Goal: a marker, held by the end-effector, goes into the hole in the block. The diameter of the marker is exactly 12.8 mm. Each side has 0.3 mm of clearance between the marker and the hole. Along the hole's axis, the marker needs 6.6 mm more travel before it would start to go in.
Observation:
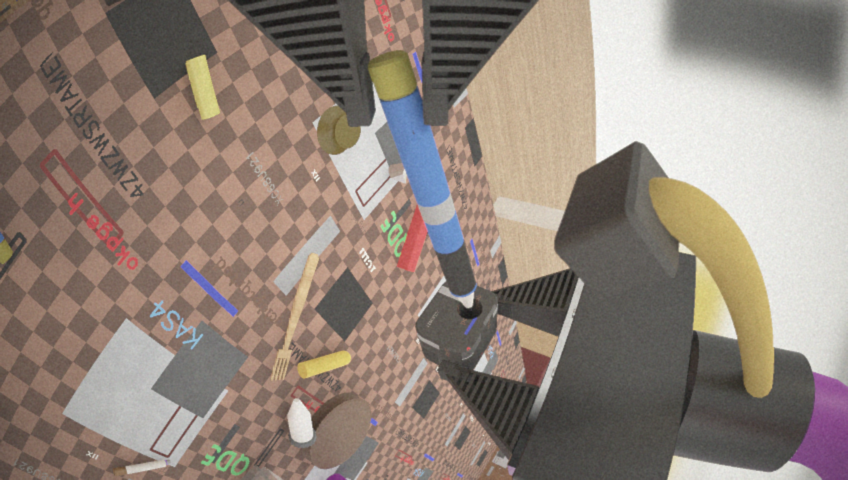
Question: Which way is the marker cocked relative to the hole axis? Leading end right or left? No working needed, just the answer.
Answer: Right
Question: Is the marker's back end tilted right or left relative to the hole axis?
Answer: Left
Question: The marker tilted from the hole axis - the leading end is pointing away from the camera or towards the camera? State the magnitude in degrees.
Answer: 4° towards
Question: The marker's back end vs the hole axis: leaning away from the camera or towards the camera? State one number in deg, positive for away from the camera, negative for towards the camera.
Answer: 4
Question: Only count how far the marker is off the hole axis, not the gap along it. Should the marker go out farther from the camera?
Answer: Yes
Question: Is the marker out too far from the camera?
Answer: No
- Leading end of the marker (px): (470, 310)
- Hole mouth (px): (469, 308)
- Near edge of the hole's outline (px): (470, 319)
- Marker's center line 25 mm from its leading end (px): (460, 278)
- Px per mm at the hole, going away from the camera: 1.6
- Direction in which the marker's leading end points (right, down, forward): [0.25, 0.71, 0.66]
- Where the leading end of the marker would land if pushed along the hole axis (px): (471, 317)
